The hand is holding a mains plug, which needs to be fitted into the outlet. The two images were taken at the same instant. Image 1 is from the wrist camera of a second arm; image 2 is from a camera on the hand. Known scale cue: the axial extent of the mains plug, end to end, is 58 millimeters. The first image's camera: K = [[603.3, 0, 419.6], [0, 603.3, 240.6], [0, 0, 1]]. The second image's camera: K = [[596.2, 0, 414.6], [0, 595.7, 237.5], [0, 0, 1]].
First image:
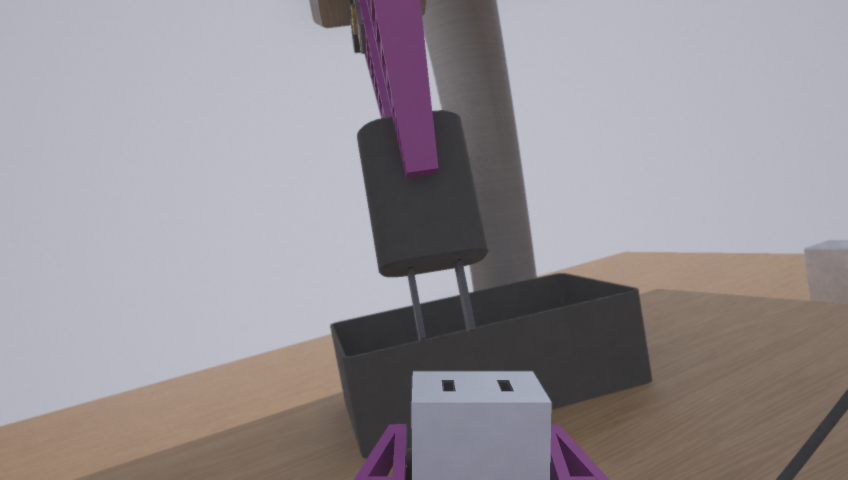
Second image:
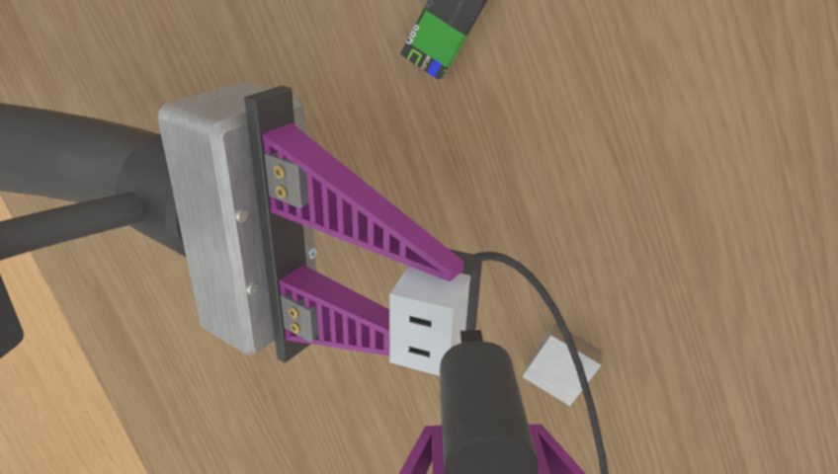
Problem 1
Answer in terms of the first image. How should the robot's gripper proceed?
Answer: Tilt the mains plug's back end 11° right and 18° to the near side, pivoting on its tip. Roll it 5° clockwise, as seen from its back end. Move the mains plug 7.1 mm right and 17.9 mm to the near side. Then push it straight in.

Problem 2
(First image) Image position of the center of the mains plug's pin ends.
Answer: (447, 336)

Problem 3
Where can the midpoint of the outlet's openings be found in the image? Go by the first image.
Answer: (476, 385)

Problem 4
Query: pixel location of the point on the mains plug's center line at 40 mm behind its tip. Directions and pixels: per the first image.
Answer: (419, 188)

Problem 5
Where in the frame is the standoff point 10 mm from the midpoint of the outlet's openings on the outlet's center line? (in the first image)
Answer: (477, 341)

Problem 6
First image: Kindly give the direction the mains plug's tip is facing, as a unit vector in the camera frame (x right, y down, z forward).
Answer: [0.17, 0.96, -0.24]

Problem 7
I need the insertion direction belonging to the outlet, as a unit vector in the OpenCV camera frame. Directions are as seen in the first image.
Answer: [0.00, 1.00, 0.09]

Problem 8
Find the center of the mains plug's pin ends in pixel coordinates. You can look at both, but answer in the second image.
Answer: (470, 350)

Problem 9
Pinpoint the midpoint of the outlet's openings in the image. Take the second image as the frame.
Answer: (419, 337)

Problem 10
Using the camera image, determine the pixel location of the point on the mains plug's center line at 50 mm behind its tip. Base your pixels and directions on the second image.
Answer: (487, 468)

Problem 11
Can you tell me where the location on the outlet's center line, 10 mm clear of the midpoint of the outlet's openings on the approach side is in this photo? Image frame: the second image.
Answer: (409, 356)

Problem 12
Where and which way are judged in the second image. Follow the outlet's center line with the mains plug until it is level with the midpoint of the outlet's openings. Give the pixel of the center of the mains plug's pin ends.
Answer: (475, 336)

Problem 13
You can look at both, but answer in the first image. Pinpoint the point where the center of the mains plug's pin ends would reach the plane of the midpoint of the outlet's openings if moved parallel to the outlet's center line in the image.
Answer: (447, 361)
